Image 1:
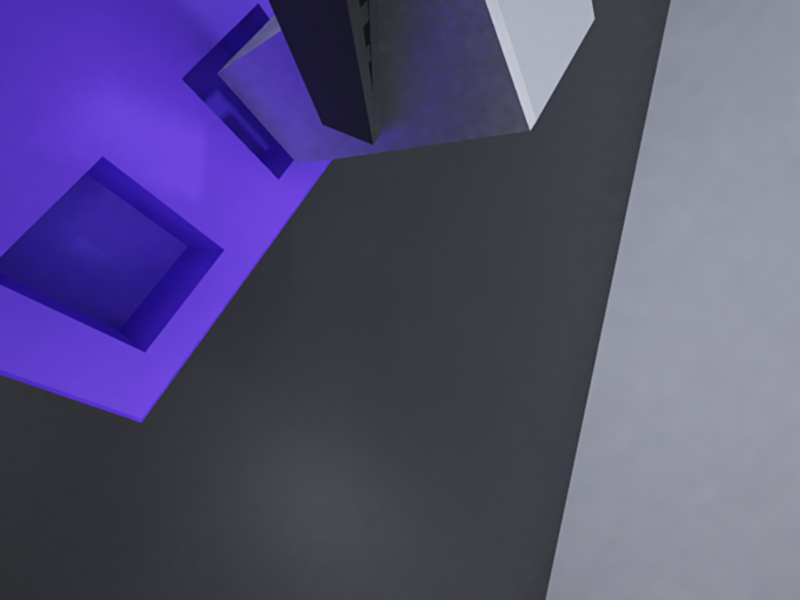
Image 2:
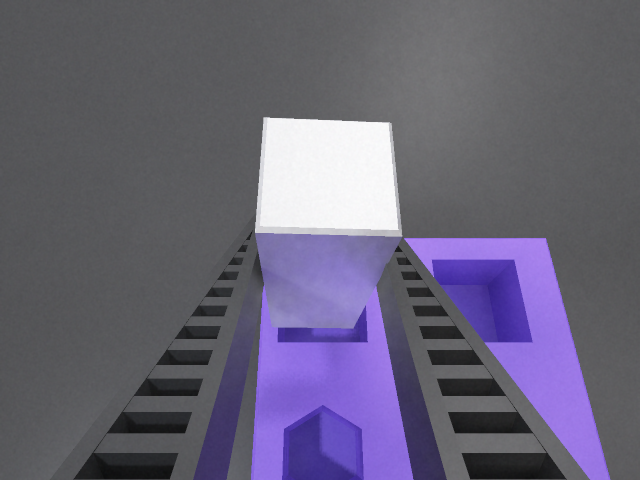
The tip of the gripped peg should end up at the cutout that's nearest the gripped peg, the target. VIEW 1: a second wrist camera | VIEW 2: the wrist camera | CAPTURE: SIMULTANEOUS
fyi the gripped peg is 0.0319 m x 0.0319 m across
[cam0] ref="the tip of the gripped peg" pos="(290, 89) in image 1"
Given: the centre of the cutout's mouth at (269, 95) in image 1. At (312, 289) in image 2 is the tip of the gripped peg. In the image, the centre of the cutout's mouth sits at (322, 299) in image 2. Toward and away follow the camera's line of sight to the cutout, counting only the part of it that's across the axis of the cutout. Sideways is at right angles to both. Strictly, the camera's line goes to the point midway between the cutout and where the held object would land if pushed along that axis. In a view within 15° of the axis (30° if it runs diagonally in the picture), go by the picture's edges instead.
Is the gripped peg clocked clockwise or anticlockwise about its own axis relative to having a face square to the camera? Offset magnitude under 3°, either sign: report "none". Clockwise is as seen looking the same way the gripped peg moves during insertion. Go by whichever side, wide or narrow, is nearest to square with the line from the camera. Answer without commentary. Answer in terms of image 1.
Anticlockwise
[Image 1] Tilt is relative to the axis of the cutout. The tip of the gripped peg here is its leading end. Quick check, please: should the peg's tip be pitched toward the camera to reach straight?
Yes
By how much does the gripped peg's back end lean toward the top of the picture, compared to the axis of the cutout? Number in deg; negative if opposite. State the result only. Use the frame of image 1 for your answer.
-1
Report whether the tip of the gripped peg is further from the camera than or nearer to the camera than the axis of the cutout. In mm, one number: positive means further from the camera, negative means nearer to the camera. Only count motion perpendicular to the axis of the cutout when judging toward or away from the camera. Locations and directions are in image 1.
+4
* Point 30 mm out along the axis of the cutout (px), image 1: (324, 69)
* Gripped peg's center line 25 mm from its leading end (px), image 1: (335, 69)
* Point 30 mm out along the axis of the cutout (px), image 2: (322, 272)
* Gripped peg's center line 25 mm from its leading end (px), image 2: (316, 267)
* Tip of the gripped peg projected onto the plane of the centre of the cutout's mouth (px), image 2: (313, 294)
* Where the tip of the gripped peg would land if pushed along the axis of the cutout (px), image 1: (280, 93)
